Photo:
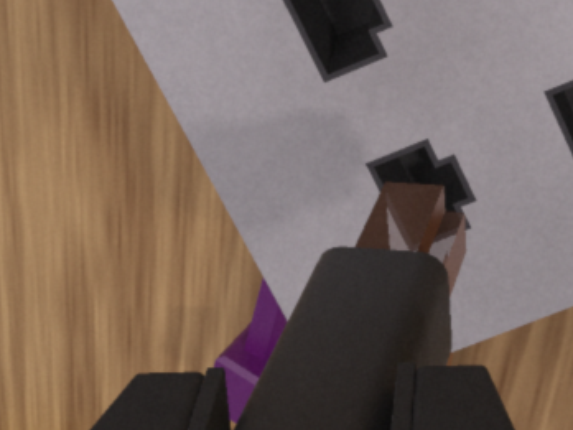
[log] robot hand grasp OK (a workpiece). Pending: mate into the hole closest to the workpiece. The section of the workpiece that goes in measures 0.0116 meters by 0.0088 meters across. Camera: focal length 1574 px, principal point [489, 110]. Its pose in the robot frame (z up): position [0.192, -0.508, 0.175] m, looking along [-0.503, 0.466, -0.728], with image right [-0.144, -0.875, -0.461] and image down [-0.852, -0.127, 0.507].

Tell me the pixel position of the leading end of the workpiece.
[417, 227]

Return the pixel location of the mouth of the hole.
[418, 196]

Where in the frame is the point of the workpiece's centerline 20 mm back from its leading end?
[374, 330]

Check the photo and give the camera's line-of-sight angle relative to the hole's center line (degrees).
25°

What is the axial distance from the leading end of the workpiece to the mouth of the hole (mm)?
25.2 mm

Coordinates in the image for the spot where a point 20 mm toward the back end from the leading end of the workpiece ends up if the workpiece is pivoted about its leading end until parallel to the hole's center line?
[409, 315]

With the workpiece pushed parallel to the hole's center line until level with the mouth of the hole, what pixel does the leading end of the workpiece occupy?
[425, 139]

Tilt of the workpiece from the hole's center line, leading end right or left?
right

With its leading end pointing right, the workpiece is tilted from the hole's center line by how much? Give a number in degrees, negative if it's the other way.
10

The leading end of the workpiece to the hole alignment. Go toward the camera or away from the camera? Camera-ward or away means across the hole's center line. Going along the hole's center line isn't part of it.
away

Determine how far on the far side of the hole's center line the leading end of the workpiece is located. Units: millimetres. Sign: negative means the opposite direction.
-7.9

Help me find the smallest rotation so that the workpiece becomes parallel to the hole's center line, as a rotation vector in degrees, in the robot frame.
[11, 4, 1]

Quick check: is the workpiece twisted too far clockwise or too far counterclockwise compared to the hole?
clockwise

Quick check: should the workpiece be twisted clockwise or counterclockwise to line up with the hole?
counterclockwise

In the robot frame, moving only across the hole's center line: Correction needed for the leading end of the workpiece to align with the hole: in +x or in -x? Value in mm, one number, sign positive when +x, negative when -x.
-7.5

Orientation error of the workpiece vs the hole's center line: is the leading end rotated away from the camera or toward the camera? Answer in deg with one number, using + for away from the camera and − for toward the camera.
-7

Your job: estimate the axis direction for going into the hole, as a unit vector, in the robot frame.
[-0.15, 0.48, -0.86]

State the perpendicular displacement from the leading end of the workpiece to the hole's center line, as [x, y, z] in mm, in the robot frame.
[-7.5, 1.3, 2.0]

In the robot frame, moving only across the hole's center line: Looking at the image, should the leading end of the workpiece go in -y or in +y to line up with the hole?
+y

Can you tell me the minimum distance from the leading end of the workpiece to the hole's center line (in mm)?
7.9 mm
